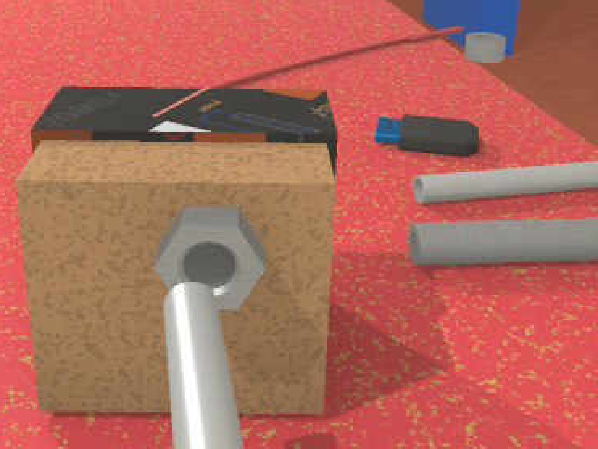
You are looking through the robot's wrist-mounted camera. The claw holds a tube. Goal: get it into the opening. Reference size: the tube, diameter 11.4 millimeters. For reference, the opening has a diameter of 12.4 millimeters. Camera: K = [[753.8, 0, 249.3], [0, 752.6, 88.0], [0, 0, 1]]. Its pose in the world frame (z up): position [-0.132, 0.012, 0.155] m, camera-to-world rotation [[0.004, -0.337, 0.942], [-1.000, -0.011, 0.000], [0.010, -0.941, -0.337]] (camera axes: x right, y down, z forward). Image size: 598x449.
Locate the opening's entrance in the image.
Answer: x=209, y=269

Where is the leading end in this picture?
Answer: x=189, y=304

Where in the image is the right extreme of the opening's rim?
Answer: x=235, y=271

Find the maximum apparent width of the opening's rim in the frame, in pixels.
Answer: 53 px

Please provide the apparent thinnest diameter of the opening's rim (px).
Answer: 46 px

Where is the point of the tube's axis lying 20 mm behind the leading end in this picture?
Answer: x=198, y=366

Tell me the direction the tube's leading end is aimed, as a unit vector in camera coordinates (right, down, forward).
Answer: [-0.15, -0.33, 0.93]

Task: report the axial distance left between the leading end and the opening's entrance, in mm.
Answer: 12.3 mm

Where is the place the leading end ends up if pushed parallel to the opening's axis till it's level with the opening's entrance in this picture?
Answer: x=194, y=272

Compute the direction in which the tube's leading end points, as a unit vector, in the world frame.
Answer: [0.99, 0.16, -0.01]

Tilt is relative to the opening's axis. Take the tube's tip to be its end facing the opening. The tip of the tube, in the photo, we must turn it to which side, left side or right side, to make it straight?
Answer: right

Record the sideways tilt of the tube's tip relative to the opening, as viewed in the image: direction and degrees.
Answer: Left, 9°

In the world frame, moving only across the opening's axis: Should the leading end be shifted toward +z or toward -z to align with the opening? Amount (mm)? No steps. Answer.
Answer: +z, 0.9 mm

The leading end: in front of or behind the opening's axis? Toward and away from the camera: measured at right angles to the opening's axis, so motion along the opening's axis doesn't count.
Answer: Behind

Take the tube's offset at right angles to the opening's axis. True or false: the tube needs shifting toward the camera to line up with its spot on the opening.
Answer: True

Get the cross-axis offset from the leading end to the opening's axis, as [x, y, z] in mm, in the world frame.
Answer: [0.0, -3.5, 0.9]

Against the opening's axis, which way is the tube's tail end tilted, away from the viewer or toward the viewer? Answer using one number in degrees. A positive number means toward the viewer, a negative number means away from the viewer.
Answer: 1
